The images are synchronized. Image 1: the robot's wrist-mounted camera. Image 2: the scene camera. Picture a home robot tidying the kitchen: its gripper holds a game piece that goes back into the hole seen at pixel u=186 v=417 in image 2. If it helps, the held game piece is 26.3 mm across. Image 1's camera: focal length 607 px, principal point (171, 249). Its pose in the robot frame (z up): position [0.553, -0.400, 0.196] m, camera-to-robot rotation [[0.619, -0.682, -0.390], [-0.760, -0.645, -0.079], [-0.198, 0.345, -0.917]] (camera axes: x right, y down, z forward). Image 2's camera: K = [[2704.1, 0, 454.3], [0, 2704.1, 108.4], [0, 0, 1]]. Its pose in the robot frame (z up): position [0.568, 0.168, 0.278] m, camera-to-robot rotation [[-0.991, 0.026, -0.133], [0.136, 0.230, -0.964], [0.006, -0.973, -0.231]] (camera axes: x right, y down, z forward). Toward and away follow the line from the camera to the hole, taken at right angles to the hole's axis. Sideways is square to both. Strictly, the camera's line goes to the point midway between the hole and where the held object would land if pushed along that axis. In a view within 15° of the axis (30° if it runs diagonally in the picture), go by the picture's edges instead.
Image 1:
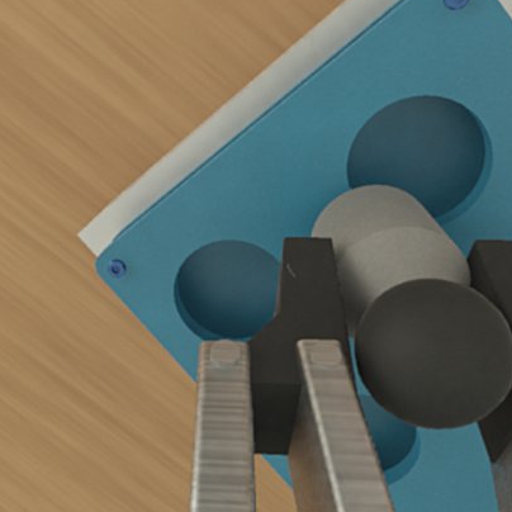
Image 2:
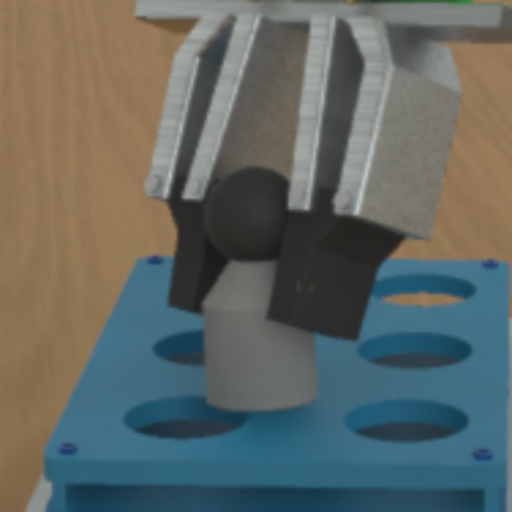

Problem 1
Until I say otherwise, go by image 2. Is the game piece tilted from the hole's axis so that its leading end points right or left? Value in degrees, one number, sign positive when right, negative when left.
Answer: 2
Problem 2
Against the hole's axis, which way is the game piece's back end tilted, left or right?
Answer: left
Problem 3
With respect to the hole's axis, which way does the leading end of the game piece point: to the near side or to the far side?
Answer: near side
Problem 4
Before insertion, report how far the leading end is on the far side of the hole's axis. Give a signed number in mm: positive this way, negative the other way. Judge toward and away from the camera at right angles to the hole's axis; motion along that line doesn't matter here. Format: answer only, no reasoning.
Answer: 5.2
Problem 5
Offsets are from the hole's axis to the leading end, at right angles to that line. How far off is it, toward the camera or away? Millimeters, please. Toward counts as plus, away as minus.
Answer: -5.2 mm
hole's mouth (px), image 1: (417, 165)
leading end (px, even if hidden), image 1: (369, 240)
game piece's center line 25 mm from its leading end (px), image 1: (399, 293)
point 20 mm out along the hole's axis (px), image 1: (436, 189)
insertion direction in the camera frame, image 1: [0.20, -0.35, 0.92]
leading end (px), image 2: (262, 400)
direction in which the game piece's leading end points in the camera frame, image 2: [0.04, 0.99, 0.10]
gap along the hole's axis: 1.9 mm
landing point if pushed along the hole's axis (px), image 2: (262, 408)
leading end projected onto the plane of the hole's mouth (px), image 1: (368, 237)
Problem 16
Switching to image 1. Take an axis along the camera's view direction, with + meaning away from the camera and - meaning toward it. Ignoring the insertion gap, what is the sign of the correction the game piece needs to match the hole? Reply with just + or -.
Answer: -
